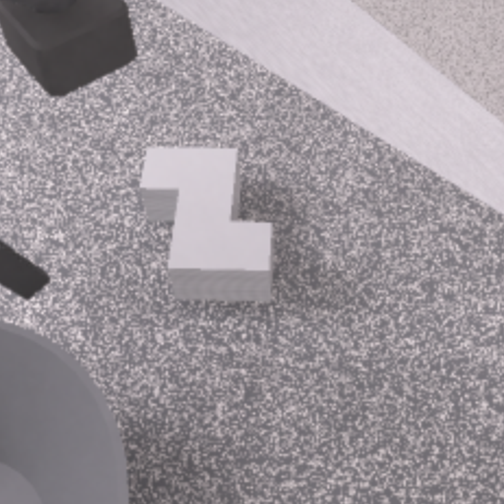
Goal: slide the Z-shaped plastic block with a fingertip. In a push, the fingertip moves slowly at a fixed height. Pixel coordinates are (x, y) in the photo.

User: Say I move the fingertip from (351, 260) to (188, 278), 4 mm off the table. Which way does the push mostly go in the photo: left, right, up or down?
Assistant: left

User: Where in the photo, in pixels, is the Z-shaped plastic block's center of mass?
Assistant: (207, 221)

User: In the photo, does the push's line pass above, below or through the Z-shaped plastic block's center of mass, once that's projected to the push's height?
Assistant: Below it

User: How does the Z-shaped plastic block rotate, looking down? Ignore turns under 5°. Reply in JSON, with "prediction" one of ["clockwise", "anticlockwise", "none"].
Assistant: {"prediction": "clockwise"}
